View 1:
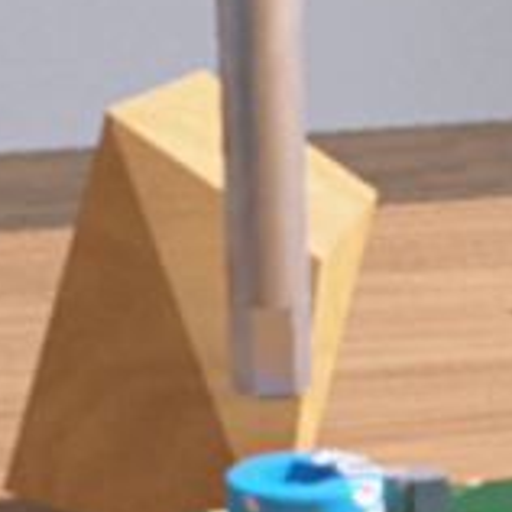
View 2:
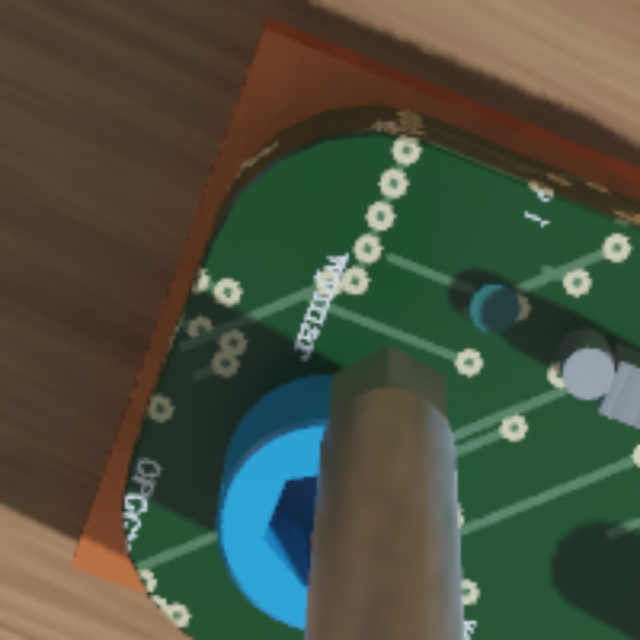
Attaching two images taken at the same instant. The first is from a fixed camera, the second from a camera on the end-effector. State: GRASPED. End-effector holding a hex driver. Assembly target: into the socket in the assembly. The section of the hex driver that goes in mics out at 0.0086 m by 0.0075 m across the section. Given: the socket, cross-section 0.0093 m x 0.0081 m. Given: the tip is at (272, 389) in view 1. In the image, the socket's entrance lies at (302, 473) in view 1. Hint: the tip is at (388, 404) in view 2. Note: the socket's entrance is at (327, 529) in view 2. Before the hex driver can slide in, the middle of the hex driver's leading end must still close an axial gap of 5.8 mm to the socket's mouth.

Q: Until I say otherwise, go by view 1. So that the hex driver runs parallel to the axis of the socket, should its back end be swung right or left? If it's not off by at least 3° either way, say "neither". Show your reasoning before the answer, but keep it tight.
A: Tip at (272, 389)
30 mm back along its center line: (261, 108)
If it were straight, that would be at (259, 106)
The difference has a component of 1.9 px right
At about 9.86 px/mm, that's 1.9 / 9.86 = 0.2 mm
Its back end leans asin(0.2 / 30) = 0° that way
So: neither
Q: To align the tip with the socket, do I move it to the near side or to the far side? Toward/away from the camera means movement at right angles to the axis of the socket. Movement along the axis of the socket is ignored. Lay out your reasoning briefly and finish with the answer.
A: View 1: tip at (272, 389), socket at (302, 473)
View 2: tip at (388, 404), socket at (327, 529)
Let g be the gap along the axis, d the offset away from view 1's camera, and s the offset to the right in view 1
s ≈ -2.8 mm
In view 1 it looks 8.9 mm out along the axis: 0.95 g + 0.3 d = 8.9
In view 2 it looks -8.5 mm out along the axis: 0.33 g - 0.8 d + 0.5 s = -8.5
Solving: g = 5.8 mm, d = 11.3 mm
So: Near side
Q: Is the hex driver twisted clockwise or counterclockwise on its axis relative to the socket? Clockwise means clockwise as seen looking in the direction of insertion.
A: Counterclockwise
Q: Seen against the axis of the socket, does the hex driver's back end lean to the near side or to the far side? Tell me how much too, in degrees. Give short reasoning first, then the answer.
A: If it were straight, the hex driver would be seen about 74° from end-on
It's seen about 73° from end-on
Its back end leans 74 - 73 = 1° to the near side, so its tip points to the far side
So: Near side, 1°
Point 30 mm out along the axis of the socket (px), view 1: (290, 184)
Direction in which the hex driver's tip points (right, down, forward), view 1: [0.00, 0.94, 0.33]
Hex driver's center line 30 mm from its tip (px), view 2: (385, 570)
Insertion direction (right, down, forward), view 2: [0.01, -0.47, 0.88]
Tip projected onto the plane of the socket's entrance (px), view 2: (388, 379)
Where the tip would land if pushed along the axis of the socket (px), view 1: (274, 442)
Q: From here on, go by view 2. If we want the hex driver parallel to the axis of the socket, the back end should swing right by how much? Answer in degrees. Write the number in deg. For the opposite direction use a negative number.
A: 0
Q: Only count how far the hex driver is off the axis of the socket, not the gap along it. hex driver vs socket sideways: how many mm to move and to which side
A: 4.0 mm, left
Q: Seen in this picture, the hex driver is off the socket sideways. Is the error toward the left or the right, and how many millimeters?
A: Toward the right, 4.0 mm
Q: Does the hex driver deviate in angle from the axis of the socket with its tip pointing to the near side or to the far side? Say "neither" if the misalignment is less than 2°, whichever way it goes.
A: neither
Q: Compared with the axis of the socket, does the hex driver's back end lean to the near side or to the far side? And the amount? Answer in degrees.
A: Far side, 1°
